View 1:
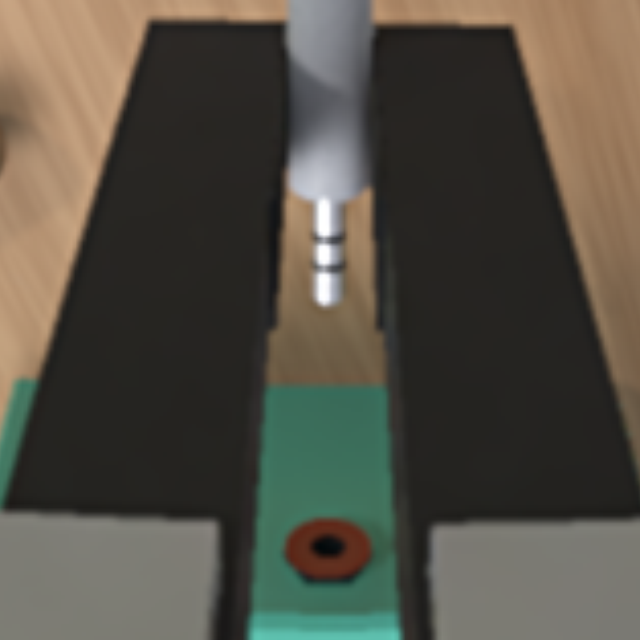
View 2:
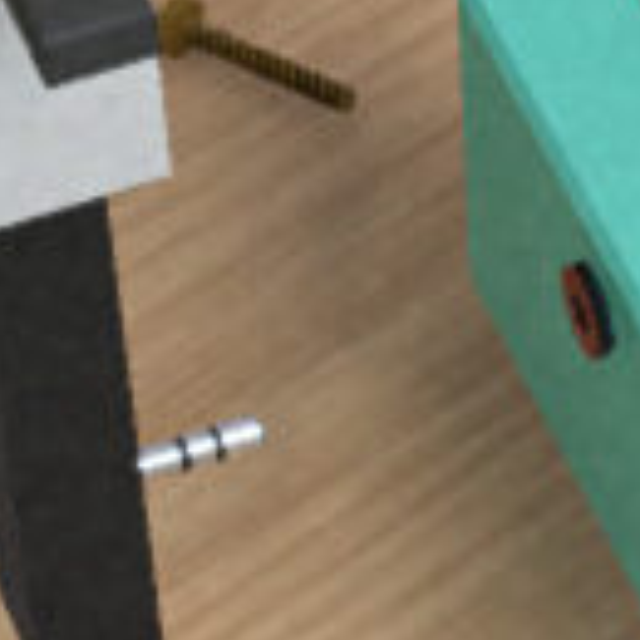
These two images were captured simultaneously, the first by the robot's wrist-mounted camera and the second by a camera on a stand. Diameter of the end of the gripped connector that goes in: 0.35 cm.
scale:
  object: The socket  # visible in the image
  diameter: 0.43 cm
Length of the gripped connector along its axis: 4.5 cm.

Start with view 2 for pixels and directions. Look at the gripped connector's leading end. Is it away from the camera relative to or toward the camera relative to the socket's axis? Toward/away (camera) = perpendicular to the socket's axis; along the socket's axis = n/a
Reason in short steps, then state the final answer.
View 2: tip at (261, 430), socket at (580, 312)
View 1: tip at (328, 297), socket at (328, 546)
Let g be the gap along the axis, d the offset away from view 2's camera, and s the offset downward in view 2
s ≈ 1.9 mm
In view 2 it looks 33.0 mm out along the axis: 0.97 g + 0.23 d = 33.0
In view 1 it looks -0.2 mm across the axis (right is positive): 0.65 d - 0.76 s = -0.2
Solving: g = 33.6 mm, d = 1.9 mm
So: Away
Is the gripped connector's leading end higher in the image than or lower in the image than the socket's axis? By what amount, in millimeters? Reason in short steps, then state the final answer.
Tip at (261, 430), socket at (580, 312)
Gap along the axis ≈ 33.5 mm
Pushed straight in, it lands at (581, 332)
Its miss has a component of 18.9 px down in the image
Scale that way ≈ 10.13 px/mm
Offset = 18.9 / 10.13 = 1.9 mm
So: 1.9 mm lower
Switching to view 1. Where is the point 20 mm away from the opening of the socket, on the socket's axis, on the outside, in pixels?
(329, 414)
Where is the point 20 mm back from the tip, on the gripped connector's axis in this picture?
(329, 128)
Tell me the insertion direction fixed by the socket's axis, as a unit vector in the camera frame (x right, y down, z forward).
[-0.04, 0.92, 0.38]
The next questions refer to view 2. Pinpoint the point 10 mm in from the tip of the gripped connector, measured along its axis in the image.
(163, 459)
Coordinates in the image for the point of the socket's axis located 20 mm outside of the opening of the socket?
(389, 371)
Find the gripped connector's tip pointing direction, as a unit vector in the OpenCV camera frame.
[0.91, -0.26, 0.33]
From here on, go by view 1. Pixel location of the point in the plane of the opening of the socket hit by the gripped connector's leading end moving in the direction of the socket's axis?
(326, 531)
